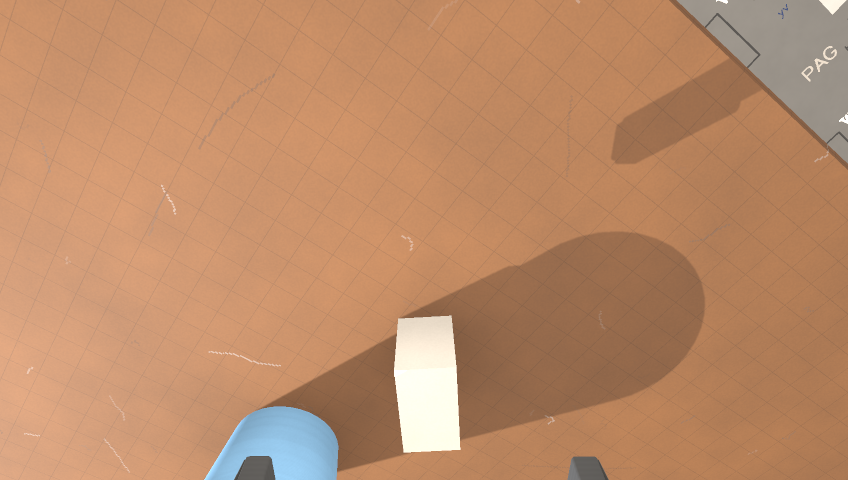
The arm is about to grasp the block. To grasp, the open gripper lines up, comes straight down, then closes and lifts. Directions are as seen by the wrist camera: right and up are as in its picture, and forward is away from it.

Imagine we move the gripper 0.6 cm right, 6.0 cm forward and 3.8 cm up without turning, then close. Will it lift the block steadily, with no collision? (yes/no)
no

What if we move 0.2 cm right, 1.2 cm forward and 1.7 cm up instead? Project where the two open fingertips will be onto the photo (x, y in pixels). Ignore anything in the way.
(294, 394) and (560, 394)

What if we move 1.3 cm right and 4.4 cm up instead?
(326, 303) and (618, 304)

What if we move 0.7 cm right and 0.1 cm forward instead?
(303, 471) and (592, 471)

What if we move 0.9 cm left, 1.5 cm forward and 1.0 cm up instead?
(261, 412) and (521, 412)

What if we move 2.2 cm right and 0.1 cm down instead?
(362, 479) and (654, 479)

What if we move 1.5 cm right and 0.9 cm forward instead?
(340, 459) and (614, 459)

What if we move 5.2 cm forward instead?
(319, 404) and (525, 404)

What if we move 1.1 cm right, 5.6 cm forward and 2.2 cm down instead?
(350, 460) and (551, 460)
